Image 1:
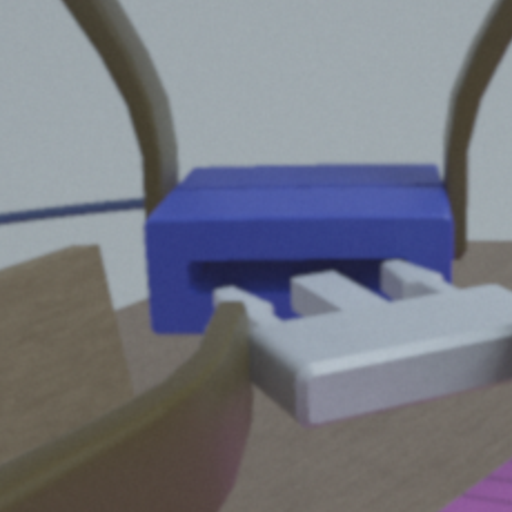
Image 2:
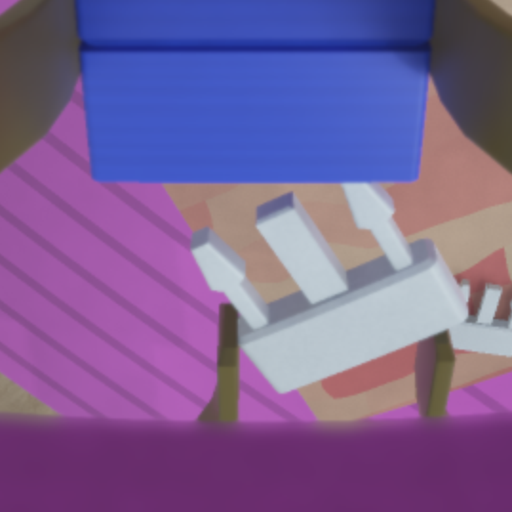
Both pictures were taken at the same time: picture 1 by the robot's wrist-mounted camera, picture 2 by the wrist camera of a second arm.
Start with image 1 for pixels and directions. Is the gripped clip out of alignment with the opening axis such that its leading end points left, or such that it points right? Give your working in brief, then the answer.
Leading end at (311, 289)
30 mm back along its center line: (423, 358)
If it were straight, that would be at (293, 369)
The difference has a component of 125.2 px right
At about 8.86 px/mm, that's 125.2 / 8.86 = 14.1 mm
Its back end leans asin(14.1 / 30) = 28° that way, so its leading end points left
Answer: Left
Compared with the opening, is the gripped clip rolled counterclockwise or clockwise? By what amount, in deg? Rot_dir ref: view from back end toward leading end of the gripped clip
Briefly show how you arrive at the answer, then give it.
Across its leading end, its midline runs from (310, 274) to (311, 304)
Matched to the opening, that would run from (310, 274) to (311, 304)
So it's rolled about 0°
Answer: 0°
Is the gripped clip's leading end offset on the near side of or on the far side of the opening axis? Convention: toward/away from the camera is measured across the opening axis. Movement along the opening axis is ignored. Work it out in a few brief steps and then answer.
Image 1: leading end at (311, 289), opening at (297, 276)
Image 2: leading end at (272, 206), opening at (255, 149)
Let g be the gap along the axis, d the offset away from image 1's camera, and s the offset to the right in image 1
s ≈ 2.3 mm
In image 1 it looks 1.3 mm out along the axis: 0.29 g + 0.96 d - 0.02 s = 1.3
In image 2 it looks 8.5 mm out along the axis: 0.84 g - 0.53 d - 0.14 s = 8.5
Solving: g = 9.6 mm, d = -1.5 mm
Answer: Near side
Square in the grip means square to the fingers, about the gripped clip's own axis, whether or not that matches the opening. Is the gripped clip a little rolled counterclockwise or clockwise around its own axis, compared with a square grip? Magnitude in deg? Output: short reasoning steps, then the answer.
Across its leading end, its midline runs from (310, 274) to (311, 304)
Square in the fingers, that would run from (310, 274) to (311, 304)
So it's rolled about 0°
Answer: 0°
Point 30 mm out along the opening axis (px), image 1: (278, 347)
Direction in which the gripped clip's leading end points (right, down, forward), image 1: [-0.48, -0.33, 0.81]
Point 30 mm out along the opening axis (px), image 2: (255, 304)
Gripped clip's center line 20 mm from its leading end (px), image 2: (332, 292)
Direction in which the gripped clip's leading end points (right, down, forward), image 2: [-0.49, -0.79, -0.37]
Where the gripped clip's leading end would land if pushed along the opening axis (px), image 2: (273, 152)
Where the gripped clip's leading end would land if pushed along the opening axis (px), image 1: (315, 270)
